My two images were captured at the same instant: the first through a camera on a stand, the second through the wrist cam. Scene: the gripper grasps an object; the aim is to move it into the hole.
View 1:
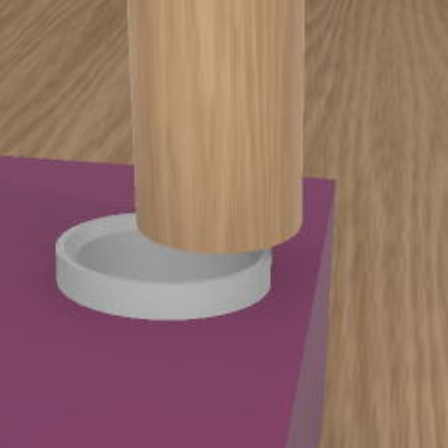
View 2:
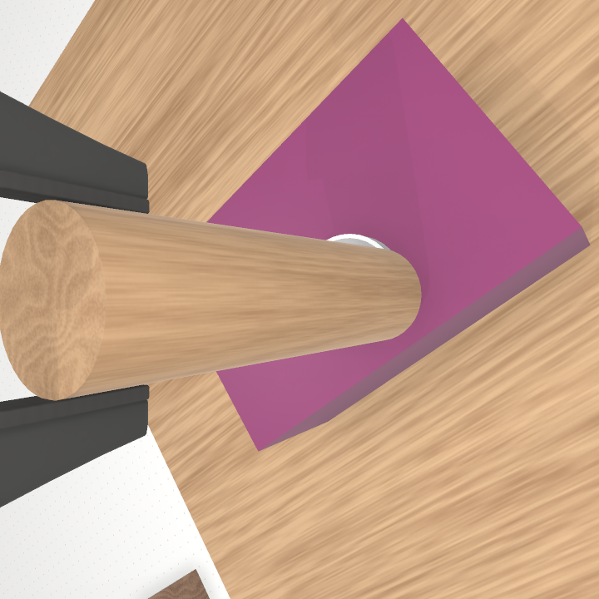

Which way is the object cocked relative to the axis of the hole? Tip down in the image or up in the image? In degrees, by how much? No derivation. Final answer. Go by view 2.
0.9 degrees up
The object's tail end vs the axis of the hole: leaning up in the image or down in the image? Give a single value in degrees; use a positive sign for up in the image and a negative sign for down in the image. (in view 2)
-0.9
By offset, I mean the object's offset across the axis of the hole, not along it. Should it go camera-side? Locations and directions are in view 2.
No.
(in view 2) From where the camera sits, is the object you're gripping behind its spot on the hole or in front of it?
In front
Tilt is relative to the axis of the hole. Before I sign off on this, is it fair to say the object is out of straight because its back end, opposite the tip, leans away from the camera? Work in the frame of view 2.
Yes
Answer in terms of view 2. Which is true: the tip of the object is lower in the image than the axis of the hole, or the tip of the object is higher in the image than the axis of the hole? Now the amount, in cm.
0.1 cm lower
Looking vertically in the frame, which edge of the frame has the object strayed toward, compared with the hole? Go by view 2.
The bottom edge
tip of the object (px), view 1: (219, 221)
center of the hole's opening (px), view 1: (164, 246)
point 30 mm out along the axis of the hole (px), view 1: (165, 72)
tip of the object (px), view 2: (377, 294)
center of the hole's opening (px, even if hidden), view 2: (346, 289)
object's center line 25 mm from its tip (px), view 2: (336, 295)
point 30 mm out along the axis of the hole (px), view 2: (299, 288)
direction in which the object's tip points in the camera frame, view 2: [0.57, -0.02, 0.82]
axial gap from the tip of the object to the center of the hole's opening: 0.2 cm
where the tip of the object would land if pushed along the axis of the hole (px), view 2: (380, 294)
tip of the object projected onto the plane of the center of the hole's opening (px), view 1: (219, 233)
